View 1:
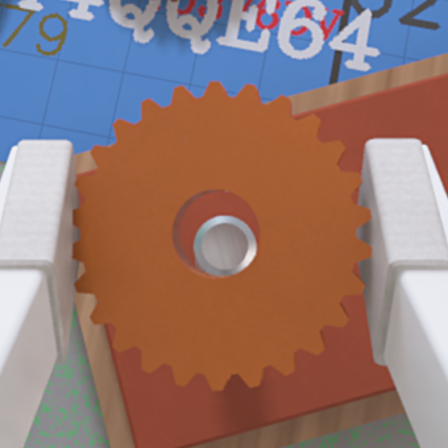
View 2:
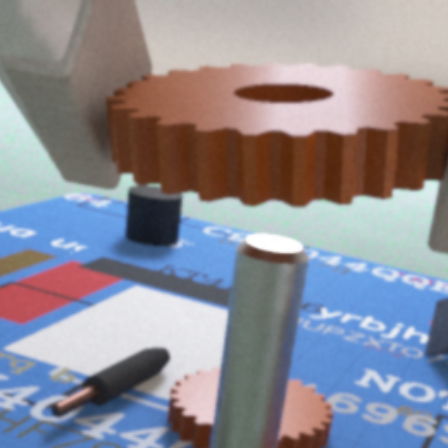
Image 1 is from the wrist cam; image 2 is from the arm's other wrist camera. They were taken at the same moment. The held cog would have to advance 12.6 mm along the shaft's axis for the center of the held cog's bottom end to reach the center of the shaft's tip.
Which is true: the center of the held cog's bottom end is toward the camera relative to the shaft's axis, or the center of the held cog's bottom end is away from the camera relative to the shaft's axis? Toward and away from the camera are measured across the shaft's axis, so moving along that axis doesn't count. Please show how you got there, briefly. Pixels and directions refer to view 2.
Lower end at (283, 154), shaft at (274, 243)
Gap along the axis ≈ 12.6 mm
Pushed straight on, it lands at (270, 241)
Its miss has a component of 1.4 px away from the camera
Scale that way ≈ 1.7 px/mm
Offset = 1.4 / 1.7 = 0.8 mm
Final answer: away
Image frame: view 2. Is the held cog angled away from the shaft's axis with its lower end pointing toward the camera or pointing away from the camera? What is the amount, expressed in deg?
away, 6°
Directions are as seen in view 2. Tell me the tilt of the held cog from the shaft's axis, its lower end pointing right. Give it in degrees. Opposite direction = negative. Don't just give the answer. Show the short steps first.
Lower end at (283, 154)
10 mm back along its center line: (283, 78)
If it were straight, that would be at (294, 78)
The difference has a component of 10.3 px left
At about 7.4 px/mm, that's 10.3 / 7.4 = 1.4 mm
Its upper end leans asin(1.4 / 10) = 8° that way, so its lower end points right
Final answer: +8
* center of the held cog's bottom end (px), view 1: (221, 233)
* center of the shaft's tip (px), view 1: (225, 246)
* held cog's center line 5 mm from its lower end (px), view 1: (218, 233)
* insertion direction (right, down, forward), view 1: [0.03, 0.21, 0.98]
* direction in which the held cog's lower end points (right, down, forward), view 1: [0.16, 0.09, 0.98]
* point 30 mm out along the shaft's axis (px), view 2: (308, 19)
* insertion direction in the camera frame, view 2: [-0.15, 0.89, 0.43]
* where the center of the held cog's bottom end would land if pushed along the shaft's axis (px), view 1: (220, 241)
